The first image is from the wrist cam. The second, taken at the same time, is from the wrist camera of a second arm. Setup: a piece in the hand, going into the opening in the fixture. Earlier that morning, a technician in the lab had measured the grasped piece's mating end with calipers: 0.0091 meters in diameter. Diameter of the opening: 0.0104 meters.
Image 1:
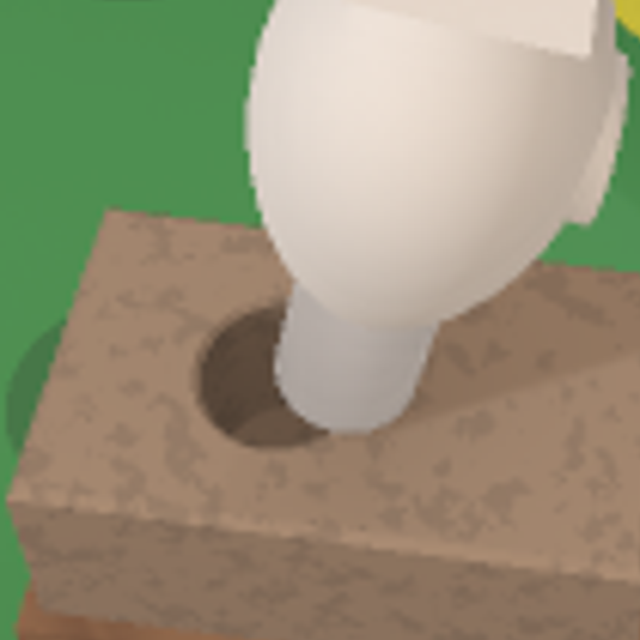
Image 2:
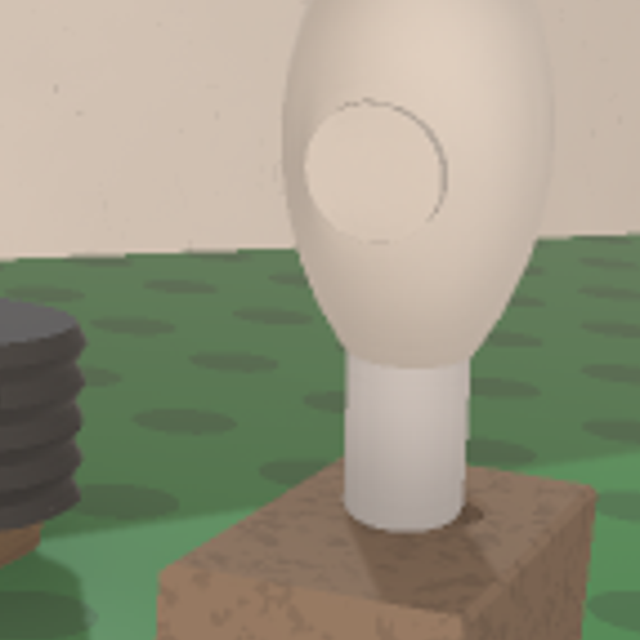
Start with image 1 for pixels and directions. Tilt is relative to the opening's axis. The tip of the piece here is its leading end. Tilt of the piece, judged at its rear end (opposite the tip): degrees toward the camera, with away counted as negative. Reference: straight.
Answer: 2°

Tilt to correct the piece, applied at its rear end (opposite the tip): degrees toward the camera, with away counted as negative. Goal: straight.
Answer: -2°

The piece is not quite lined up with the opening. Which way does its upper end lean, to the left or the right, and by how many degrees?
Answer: To the right, 11°

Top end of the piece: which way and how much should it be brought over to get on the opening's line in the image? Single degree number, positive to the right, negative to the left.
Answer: -11°

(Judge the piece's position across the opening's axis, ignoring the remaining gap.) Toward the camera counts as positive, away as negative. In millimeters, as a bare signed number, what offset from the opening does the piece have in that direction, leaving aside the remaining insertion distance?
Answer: 1.2

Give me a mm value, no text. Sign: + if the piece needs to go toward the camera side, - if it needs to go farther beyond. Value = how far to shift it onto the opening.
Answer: -1.2
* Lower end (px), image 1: [345, 370]
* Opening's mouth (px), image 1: [280, 370]
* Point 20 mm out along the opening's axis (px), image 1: [261, 186]
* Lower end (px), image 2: [403, 505]
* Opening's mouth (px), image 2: [419, 504]
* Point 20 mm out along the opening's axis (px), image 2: [441, 251]
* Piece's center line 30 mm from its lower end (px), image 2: [418, 120]
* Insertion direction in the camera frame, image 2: [-0.09, 0.96, 0.27]
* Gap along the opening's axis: 1.0 mm
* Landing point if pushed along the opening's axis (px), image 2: [402, 517]
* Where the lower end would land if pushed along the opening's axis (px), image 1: [346, 378]

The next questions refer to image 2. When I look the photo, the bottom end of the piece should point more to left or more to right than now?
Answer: left

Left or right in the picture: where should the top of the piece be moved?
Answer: Right

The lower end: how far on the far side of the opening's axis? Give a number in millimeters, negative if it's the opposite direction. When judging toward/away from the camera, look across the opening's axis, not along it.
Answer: -4.1
